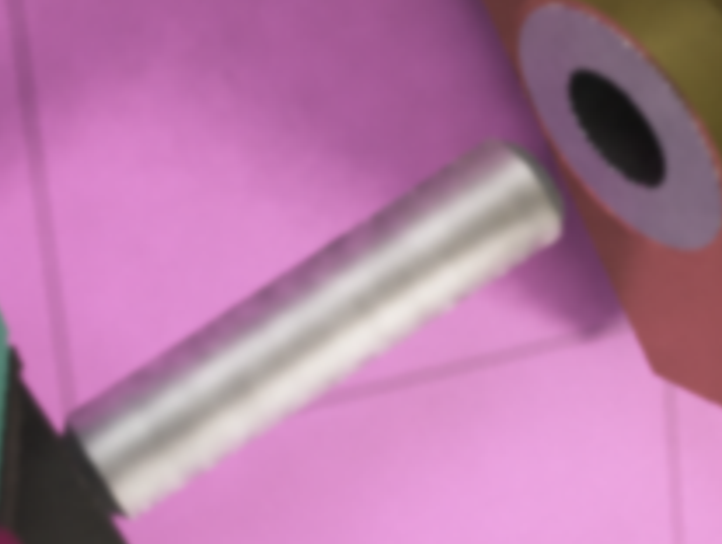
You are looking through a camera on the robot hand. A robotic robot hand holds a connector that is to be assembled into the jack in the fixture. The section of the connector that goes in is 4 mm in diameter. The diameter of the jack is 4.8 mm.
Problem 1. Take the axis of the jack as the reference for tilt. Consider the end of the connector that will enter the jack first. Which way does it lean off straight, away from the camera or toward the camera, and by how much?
Toward the camera, 5.8°
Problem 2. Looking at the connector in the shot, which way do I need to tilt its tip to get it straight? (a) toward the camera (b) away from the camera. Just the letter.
b
